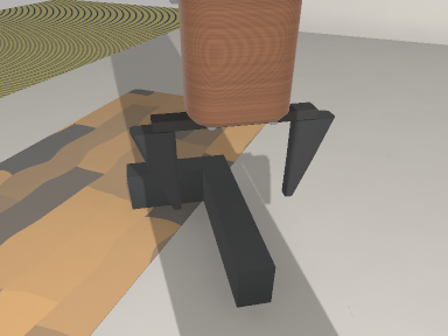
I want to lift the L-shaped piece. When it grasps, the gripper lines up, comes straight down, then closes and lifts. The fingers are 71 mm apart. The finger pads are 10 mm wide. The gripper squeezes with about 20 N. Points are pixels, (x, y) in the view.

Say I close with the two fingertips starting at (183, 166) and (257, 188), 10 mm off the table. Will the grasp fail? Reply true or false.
true
